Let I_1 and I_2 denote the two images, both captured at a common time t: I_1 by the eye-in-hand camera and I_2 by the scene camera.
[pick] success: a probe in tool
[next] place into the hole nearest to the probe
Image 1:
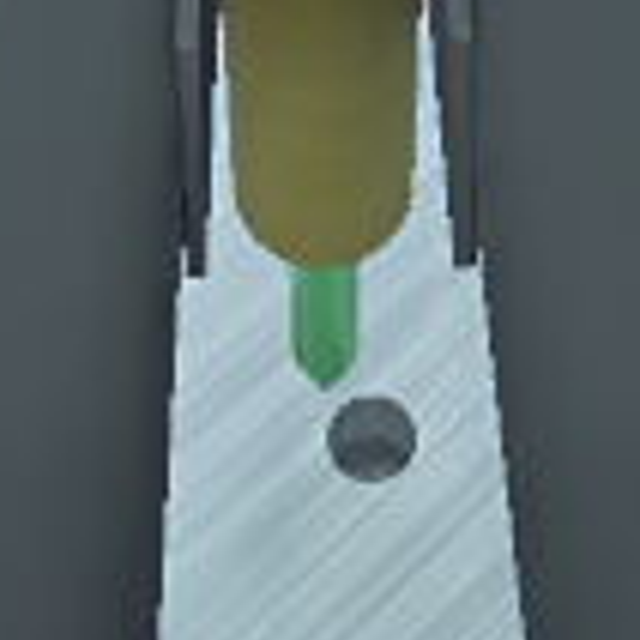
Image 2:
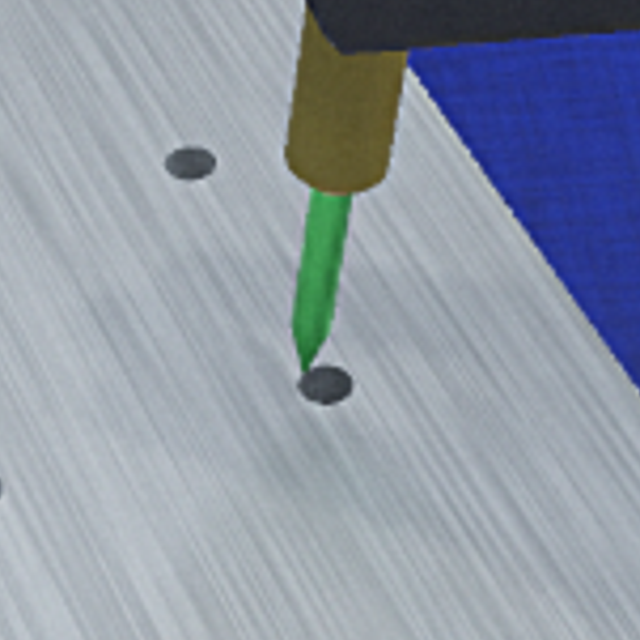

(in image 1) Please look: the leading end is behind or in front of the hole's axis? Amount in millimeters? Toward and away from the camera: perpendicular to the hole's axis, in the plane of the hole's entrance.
behind, 1 mm
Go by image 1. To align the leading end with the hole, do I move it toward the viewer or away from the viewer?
toward
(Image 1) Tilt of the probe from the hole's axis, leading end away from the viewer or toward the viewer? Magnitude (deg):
away, 6.6°
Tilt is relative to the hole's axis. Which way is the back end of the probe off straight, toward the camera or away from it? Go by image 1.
Toward the camera, by 6.6°.
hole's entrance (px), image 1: (371, 438)
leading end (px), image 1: (325, 386)
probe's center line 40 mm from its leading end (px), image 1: (321, 19)
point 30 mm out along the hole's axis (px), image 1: (367, 123)
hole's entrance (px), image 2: (325, 384)
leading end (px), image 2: (304, 370)
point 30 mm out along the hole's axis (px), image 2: (326, 119)
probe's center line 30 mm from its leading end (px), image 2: (344, 109)
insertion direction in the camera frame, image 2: [-0.01, 0.81, 0.58]
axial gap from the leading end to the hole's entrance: 4 mm
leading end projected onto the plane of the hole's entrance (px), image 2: (304, 400)
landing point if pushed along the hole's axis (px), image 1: (326, 419)
